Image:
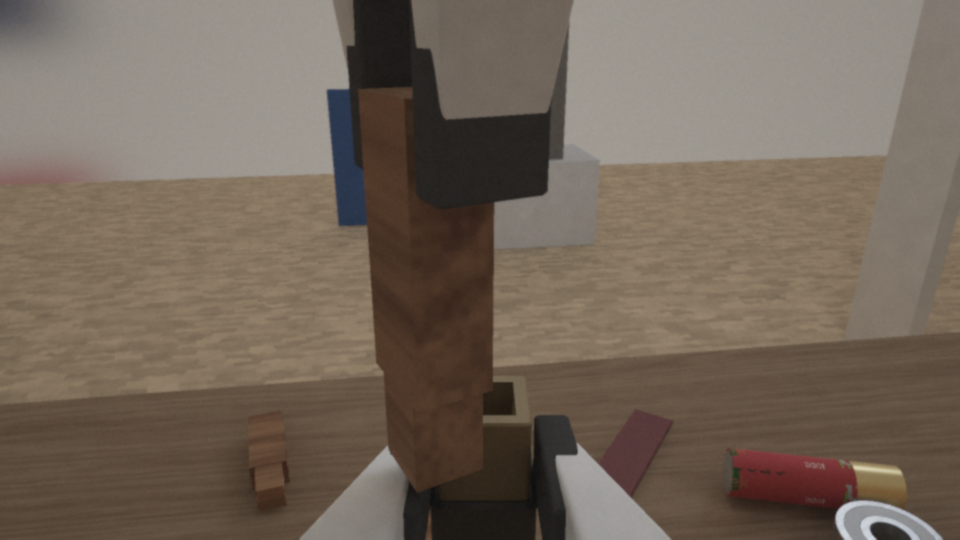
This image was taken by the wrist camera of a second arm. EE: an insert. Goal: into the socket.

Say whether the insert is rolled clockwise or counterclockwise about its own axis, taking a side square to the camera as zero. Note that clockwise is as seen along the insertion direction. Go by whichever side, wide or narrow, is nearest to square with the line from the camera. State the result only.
counterclockwise
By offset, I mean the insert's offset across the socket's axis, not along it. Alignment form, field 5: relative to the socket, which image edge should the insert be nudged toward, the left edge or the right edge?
Right edge
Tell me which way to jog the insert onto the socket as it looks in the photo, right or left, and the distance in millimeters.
Right, 9.0 millimeters
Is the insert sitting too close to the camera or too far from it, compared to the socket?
Too close
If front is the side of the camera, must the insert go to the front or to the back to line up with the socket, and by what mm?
To the back, 19.4 mm.
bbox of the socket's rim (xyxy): [451, 381, 516, 415]
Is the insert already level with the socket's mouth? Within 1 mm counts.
yes
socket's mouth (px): (483, 398)
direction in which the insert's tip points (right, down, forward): [0.00, 0.94, 0.35]
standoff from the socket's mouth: 0.2 mm
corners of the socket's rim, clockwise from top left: (453, 381), (513, 381), (516, 415), (451, 415)
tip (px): (434, 461)
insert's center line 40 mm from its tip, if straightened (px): (427, 231)
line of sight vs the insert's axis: 53 degrees
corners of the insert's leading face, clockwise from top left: (390, 453), (449, 434), (480, 469), (417, 492)
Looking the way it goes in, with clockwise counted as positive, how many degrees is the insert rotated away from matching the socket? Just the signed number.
-29
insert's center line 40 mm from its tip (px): (427, 231)
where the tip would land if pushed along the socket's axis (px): (434, 462)
